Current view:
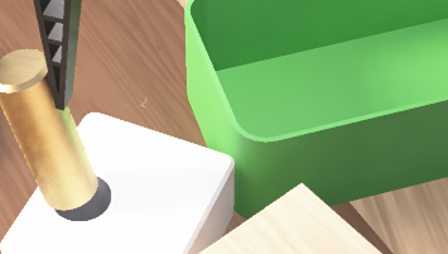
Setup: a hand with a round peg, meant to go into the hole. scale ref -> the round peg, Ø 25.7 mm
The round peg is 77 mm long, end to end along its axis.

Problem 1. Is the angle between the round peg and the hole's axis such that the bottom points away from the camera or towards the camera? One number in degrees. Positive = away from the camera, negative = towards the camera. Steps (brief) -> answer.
Bottom at (71, 191)
50 mm back along its center line: (38, 113)
If it were straight, that would be at (59, 117)
The difference has a component of 9.3 px away from the camera
At about 1.76 px/mm, that's 9.3 / 1.76 = 5.3 mm
Its tail end leans asin(5.3 / 50) = 6° that way, so its bottom points towards the camera
So: -6
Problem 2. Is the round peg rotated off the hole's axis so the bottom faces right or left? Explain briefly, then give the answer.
Bottom at (71, 191)
50 mm back along its center line: (38, 113)
If it were straight, that would be at (59, 117)
The difference has a component of 21.1 px left
At about 2.39 px/mm, that's 21.1 / 2.39 = 8.8 mm
Its tail end leans asin(8.8 / 50) = 10° that way, so its bottom points right
So: Right
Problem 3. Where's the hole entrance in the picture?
(81, 197)
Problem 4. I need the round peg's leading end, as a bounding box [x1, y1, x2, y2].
[49, 173, 94, 209]
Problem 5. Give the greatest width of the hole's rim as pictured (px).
61
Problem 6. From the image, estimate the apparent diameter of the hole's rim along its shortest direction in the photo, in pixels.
48
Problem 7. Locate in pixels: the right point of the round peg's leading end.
(94, 184)
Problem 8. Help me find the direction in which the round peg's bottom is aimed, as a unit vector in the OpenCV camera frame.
[0.23, 0.69, 0.69]
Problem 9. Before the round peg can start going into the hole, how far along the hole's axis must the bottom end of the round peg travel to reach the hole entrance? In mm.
3.2 mm
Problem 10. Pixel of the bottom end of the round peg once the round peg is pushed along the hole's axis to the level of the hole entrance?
(72, 195)
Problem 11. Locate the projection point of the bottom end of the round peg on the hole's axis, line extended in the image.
(80, 192)
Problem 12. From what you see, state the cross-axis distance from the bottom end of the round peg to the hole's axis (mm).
4.3
